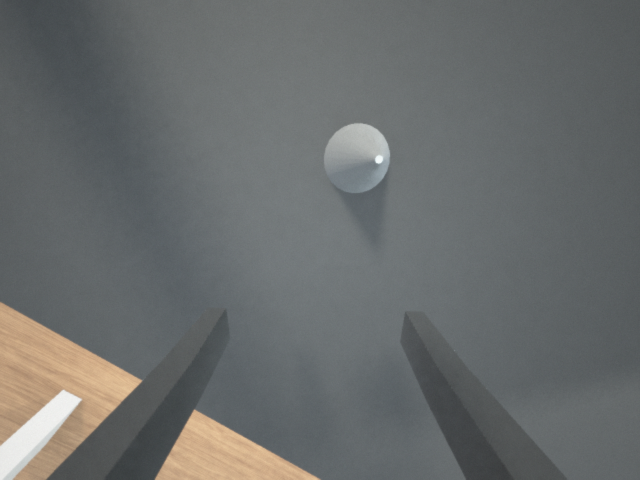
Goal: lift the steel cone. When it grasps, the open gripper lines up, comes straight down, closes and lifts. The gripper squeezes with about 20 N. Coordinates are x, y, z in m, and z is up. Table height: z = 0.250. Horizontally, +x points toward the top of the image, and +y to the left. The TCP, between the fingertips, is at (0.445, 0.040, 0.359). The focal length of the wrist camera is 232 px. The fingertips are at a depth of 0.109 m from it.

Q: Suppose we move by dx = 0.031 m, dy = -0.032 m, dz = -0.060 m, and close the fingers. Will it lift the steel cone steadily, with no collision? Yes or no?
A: No

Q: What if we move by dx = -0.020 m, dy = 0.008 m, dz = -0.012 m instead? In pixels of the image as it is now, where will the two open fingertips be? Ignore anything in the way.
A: (226, 339) and (375, 342)

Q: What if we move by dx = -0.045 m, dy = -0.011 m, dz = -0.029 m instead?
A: (270, 350) and (396, 352)
